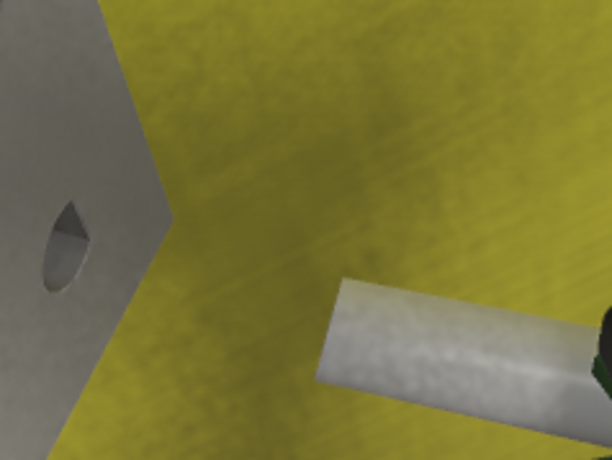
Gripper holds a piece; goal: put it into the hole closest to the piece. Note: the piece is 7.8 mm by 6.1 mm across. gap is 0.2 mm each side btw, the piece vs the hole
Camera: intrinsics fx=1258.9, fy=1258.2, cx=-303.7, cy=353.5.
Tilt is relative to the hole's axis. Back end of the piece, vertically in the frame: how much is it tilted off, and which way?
5°, up
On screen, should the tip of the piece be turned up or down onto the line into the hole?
up
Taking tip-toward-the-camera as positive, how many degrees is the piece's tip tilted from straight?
13 degrees
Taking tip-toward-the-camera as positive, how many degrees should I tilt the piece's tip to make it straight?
-13 degrees
